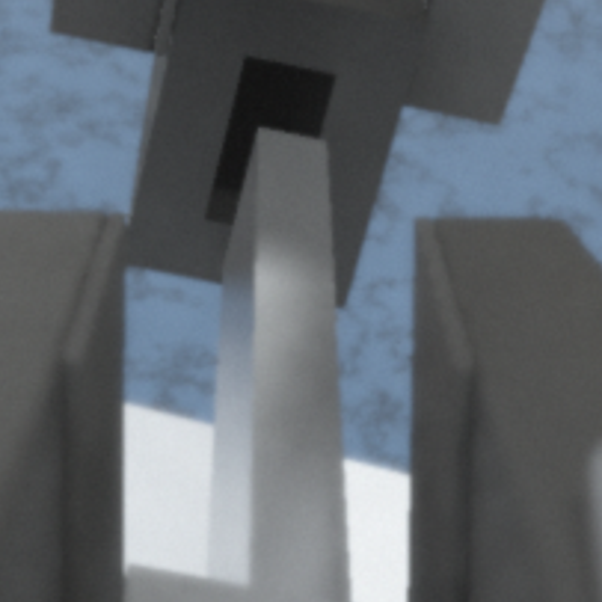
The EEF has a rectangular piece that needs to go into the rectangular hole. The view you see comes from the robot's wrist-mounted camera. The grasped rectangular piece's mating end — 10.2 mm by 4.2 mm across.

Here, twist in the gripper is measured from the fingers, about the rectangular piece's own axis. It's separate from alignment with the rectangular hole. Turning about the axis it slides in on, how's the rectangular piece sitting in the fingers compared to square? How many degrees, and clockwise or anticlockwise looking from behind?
12 degrees clockwise

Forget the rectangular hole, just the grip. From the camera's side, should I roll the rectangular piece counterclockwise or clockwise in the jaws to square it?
counterclockwise

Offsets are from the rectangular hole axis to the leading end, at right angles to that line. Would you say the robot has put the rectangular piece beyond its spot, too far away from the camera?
Yes

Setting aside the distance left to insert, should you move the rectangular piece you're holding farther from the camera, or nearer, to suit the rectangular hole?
Nearer

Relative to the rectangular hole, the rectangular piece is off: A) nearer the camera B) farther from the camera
B
